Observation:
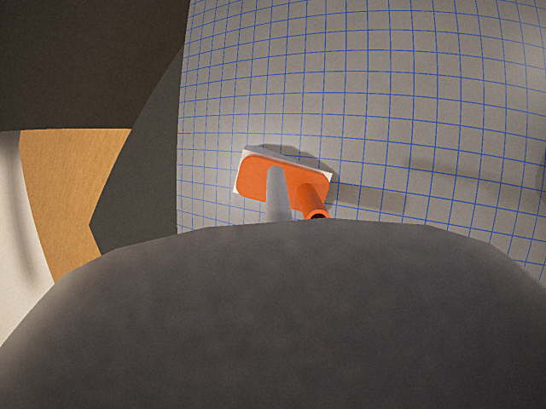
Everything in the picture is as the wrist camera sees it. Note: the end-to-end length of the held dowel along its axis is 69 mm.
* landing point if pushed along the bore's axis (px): (275, 170)
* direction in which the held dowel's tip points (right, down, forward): [0.00, -0.37, 0.93]
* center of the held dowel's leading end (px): (275, 174)
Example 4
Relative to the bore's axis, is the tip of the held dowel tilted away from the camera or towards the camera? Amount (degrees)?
towards, 2°
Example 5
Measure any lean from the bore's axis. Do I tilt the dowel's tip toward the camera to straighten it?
No.
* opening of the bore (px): (318, 221)
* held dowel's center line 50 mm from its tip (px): (278, 218)
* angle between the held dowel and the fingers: 0°
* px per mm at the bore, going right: 1.9
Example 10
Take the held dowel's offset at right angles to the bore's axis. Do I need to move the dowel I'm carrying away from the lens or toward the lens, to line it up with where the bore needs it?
I need to move it away from the lens.
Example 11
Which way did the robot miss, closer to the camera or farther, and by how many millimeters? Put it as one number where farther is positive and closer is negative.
-33.3 mm
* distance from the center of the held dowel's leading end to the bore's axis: 3.58 cm
